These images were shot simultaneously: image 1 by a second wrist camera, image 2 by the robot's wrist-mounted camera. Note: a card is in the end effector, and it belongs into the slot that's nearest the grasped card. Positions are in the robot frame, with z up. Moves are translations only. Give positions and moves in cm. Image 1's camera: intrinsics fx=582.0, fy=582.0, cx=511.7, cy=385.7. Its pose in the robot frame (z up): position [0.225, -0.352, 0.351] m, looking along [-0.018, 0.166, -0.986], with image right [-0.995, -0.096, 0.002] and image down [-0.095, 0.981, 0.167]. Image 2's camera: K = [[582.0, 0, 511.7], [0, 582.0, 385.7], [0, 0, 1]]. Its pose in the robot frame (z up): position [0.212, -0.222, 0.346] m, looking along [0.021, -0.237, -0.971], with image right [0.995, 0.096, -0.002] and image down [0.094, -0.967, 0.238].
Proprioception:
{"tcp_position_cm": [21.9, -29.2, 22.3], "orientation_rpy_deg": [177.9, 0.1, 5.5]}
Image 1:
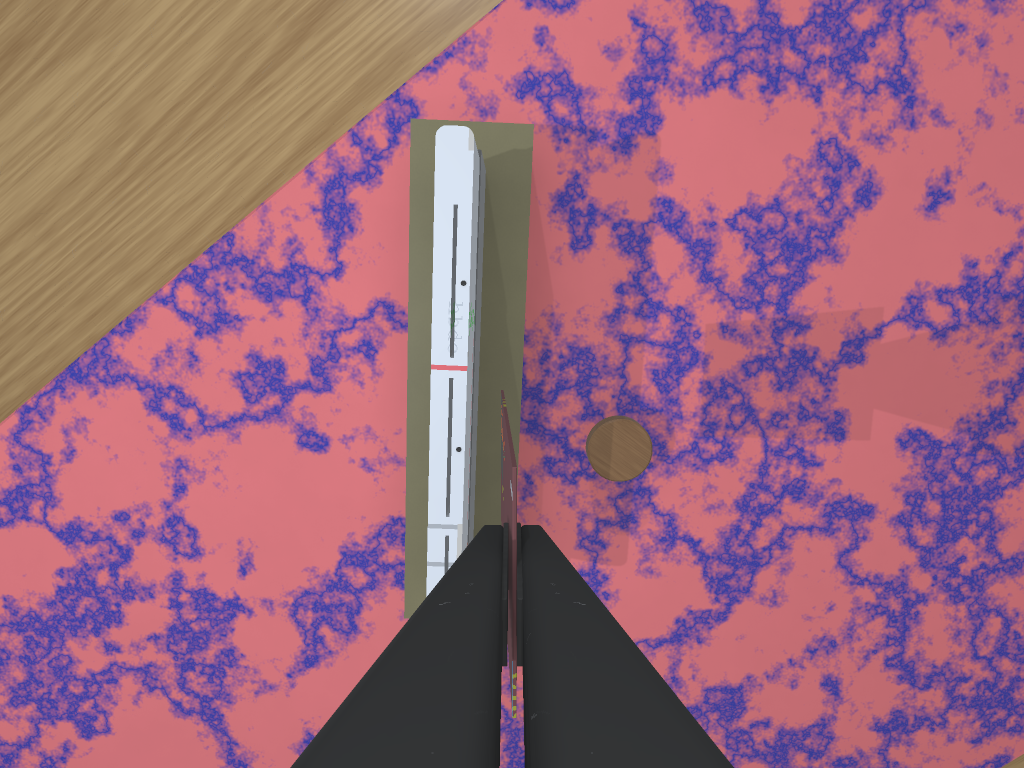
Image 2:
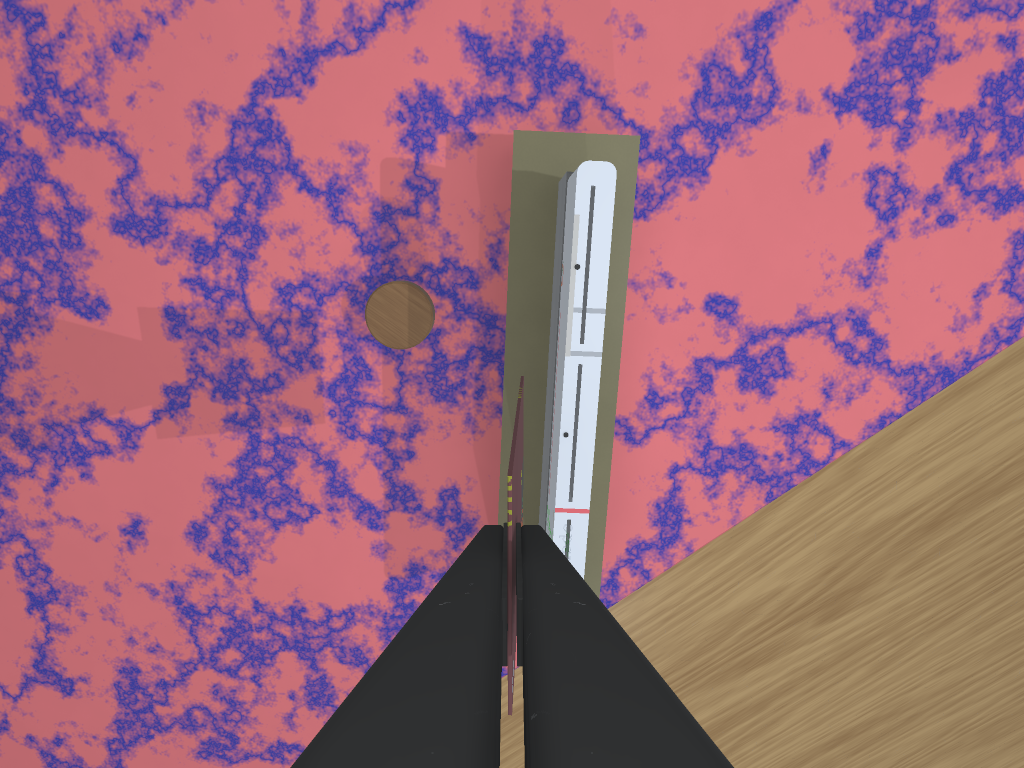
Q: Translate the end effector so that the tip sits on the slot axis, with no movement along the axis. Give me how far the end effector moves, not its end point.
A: [2.0, 0.1, 0.0]
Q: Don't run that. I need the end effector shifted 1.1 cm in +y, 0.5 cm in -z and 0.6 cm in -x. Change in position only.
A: [-0.6, 1.1, -0.5]
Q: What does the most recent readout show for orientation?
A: [177.9, 0.1, 5.5]
